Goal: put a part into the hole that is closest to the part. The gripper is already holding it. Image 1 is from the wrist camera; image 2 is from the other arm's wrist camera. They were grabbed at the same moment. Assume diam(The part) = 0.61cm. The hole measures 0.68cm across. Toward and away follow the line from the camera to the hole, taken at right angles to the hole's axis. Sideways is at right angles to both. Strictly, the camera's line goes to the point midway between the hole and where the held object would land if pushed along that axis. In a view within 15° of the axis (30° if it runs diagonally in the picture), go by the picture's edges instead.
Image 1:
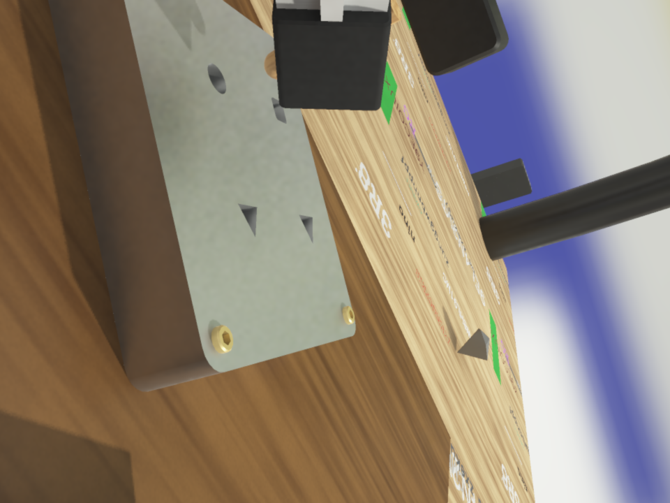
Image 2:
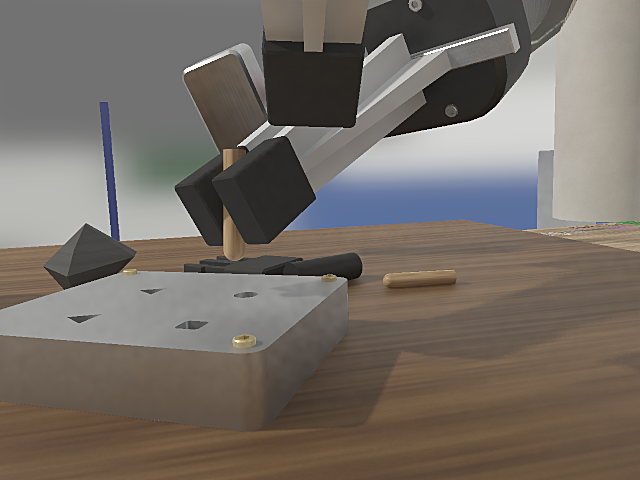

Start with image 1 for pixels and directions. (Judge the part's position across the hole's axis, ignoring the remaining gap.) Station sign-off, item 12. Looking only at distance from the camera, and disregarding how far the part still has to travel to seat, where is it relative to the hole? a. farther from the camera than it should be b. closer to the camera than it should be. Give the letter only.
a
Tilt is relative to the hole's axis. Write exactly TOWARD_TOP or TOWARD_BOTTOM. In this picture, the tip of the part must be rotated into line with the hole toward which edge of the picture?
TOWARD_TOP
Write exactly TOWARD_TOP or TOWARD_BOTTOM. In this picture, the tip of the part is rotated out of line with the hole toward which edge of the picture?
TOWARD_BOTTOM
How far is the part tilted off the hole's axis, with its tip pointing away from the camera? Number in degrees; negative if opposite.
4
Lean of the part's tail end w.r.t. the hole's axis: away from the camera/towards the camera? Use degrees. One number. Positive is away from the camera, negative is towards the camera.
-4
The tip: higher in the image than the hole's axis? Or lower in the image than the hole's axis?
Lower
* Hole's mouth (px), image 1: (217, 78)
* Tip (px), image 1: (266, 70)
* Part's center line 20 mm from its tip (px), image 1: (347, 29)
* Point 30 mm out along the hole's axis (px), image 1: (342, 23)
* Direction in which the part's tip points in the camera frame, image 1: [-0.86, 0.30, 0.42]
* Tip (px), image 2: (234, 260)
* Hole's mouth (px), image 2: (245, 294)
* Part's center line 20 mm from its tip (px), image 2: (234, 188)
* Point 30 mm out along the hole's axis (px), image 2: (240, 189)
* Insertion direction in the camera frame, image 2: [0.03, 0.99, 0.14]
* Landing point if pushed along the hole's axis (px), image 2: (236, 297)
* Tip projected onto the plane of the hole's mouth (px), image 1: (226, 88)
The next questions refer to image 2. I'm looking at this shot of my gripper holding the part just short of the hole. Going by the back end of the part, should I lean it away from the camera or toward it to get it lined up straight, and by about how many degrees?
Toward the camera, 4°
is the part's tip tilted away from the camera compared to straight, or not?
no
